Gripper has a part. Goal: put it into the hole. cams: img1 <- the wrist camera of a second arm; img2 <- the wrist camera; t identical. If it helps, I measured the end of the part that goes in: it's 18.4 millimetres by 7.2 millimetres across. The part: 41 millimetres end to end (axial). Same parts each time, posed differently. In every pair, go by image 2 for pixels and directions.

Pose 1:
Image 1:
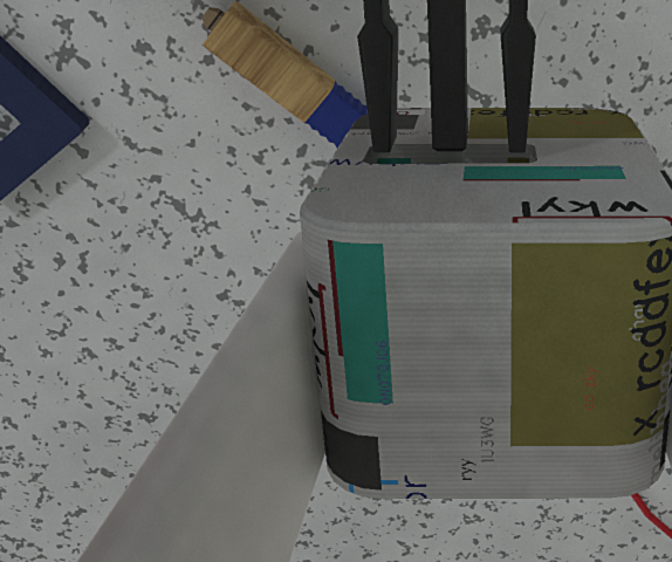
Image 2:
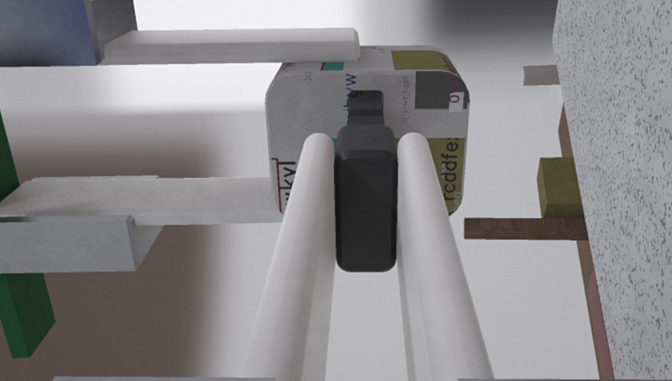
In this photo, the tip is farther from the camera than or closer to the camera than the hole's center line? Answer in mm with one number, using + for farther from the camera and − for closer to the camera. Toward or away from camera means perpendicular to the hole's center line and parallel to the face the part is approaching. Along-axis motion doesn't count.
0.0
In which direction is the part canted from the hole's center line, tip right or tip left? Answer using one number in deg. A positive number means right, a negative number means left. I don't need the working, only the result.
0.0
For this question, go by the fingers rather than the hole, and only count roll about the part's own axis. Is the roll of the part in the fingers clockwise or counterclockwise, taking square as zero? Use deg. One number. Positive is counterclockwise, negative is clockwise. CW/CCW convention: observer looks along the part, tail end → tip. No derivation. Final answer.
0.0
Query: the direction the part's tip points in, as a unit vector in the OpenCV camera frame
[0.02, -0.41, 0.91]

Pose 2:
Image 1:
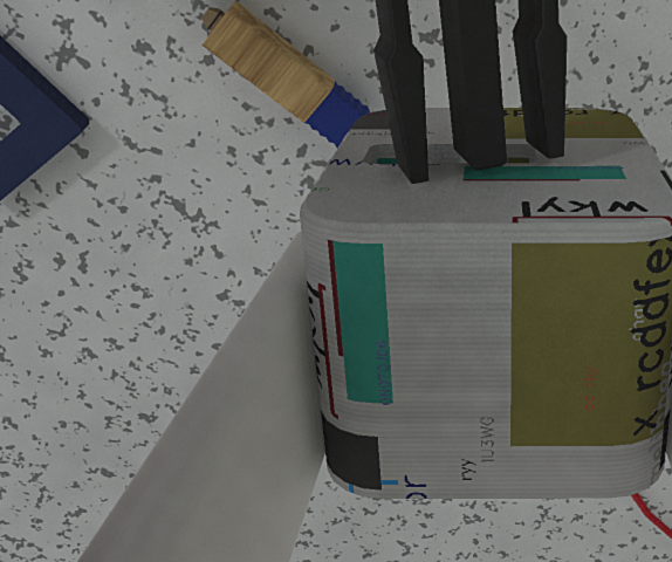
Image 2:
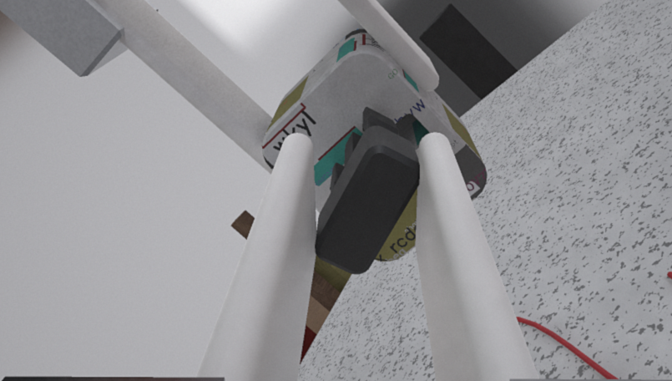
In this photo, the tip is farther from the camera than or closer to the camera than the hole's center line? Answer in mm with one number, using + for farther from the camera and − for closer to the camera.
-2.1
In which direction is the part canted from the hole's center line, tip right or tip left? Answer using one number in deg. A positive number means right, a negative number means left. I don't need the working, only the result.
-1.6
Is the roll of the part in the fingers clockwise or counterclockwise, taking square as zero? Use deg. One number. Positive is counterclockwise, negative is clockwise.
-28.2
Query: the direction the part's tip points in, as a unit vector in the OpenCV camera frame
[0.00, -0.33, 0.94]

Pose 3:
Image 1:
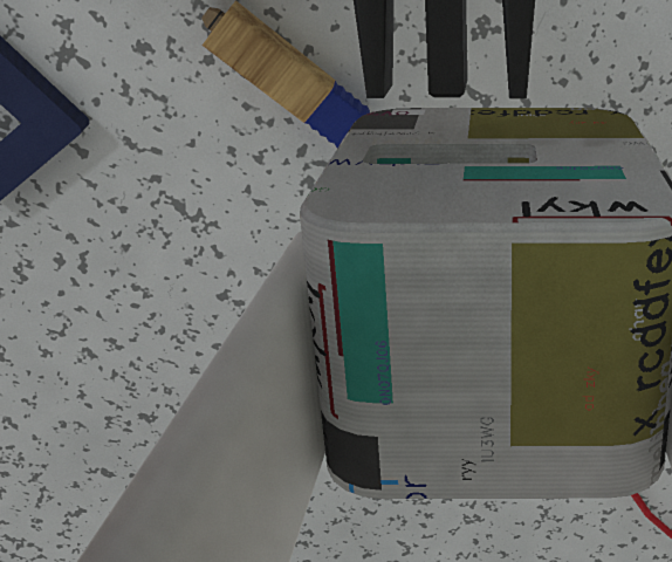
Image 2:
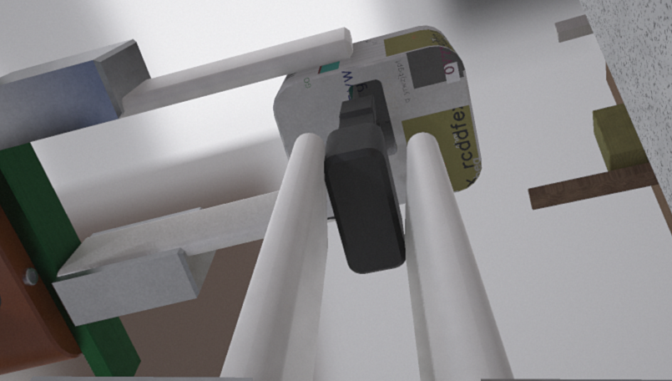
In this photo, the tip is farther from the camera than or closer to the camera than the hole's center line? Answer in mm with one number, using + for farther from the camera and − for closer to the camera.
0.4
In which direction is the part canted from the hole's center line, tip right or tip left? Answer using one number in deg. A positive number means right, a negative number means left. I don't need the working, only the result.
0.0
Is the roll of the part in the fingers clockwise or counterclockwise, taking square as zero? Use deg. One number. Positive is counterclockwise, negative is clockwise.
12.6
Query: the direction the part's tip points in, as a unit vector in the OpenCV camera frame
[0.02, -0.41, 0.91]

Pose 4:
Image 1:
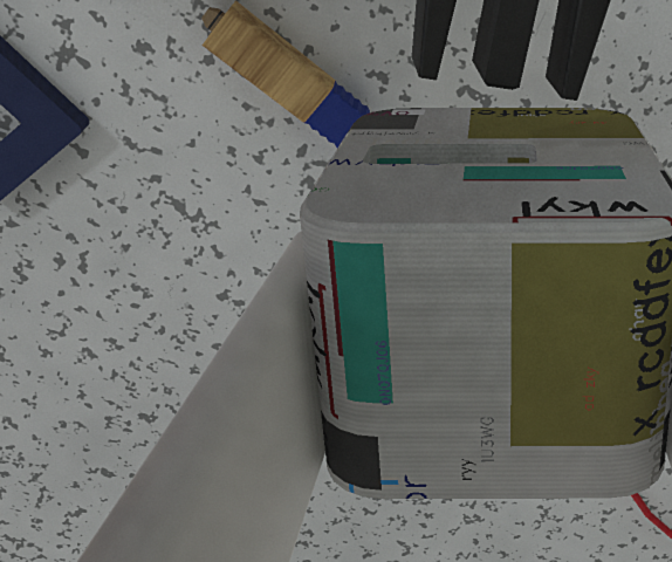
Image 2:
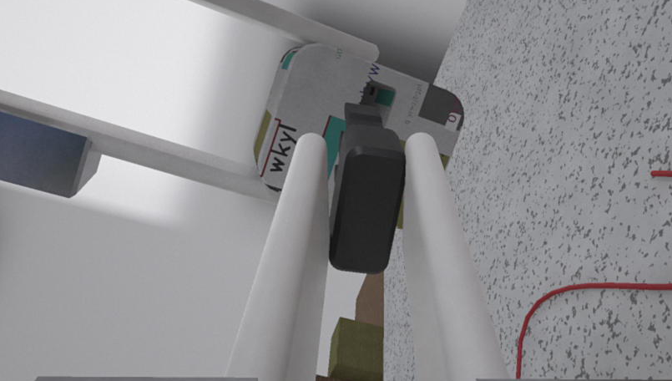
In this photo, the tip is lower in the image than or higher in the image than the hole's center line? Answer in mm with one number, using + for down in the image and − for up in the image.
3.1
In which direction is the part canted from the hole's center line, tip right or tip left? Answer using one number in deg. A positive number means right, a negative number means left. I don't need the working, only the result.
8.8
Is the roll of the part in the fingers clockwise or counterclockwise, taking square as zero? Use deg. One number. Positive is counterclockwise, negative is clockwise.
-9.9
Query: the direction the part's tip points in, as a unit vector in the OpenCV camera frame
[-0.05, -0.36, 0.93]

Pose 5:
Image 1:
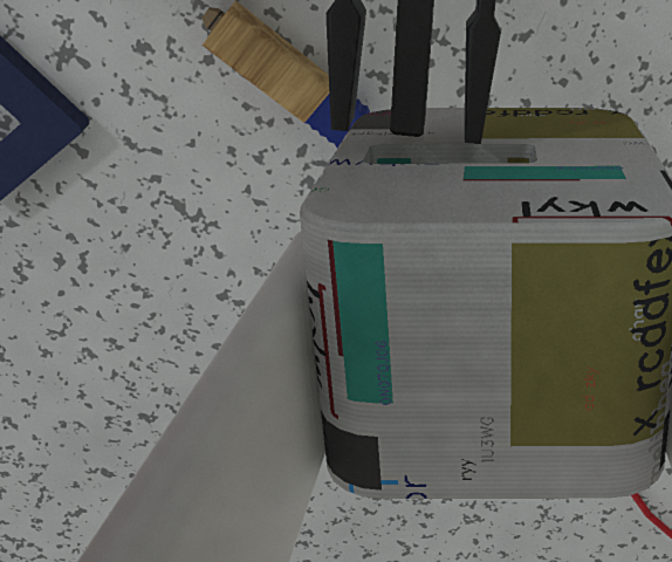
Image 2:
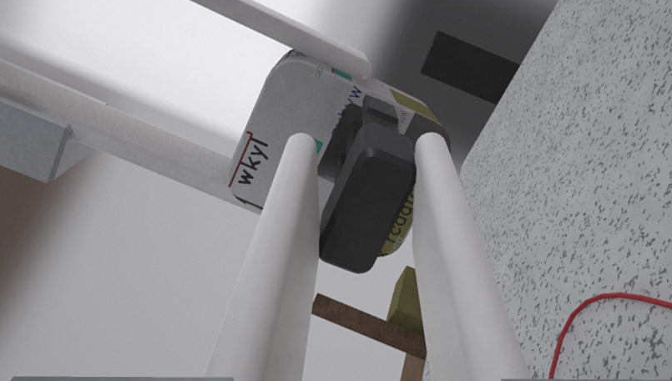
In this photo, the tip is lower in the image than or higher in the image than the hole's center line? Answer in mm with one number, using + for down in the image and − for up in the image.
-3.5
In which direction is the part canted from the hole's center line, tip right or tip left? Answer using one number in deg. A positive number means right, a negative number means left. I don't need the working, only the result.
2.5
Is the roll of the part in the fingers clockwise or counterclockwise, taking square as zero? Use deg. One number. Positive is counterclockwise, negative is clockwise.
-23.6
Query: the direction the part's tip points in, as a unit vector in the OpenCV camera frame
[0.02, -0.41, 0.91]
